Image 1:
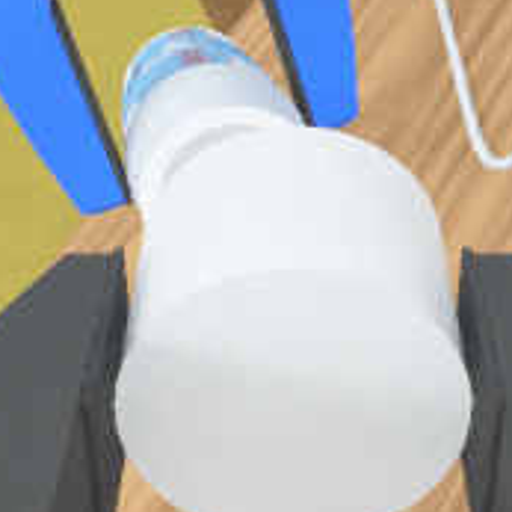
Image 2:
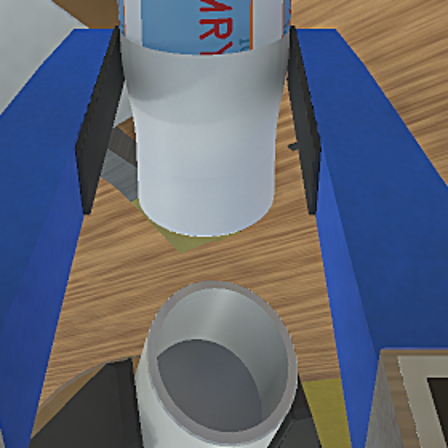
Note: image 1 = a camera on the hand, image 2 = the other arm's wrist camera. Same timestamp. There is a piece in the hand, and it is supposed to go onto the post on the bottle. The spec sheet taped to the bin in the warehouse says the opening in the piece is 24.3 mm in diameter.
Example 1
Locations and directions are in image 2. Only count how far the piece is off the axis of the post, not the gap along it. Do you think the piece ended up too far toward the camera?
Yes
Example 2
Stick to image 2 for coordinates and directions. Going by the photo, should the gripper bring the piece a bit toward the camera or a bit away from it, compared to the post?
A bit away from the camera, 1.0 mm.
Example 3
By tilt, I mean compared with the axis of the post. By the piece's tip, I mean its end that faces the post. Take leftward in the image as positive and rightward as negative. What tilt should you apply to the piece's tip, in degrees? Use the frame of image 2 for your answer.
13°
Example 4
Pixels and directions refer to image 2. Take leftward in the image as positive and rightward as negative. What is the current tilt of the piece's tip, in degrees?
-13°
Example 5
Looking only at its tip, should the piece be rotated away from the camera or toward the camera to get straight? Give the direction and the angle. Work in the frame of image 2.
Away from the camera, 16°
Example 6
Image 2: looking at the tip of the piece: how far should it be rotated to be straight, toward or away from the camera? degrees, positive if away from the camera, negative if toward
+16°
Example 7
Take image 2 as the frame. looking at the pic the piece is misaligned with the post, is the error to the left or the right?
to the right
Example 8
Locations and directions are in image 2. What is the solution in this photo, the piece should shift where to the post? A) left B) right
A
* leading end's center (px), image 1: (293, 255)
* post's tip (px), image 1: (236, 200)
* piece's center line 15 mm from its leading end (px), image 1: (293, 357)
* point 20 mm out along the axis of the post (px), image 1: (254, 242)
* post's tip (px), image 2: (206, 193)
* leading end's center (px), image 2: (223, 353)
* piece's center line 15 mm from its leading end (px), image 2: (205, 394)
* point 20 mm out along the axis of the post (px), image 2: (207, 292)
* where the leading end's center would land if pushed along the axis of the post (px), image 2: (223, 196)
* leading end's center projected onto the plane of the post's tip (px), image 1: (255, 184)
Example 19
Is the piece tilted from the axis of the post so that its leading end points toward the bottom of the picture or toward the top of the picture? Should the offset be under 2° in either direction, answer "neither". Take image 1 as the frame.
up
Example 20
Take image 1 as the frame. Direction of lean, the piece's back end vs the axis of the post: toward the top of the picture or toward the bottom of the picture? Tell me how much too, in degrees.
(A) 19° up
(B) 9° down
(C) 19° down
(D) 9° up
C
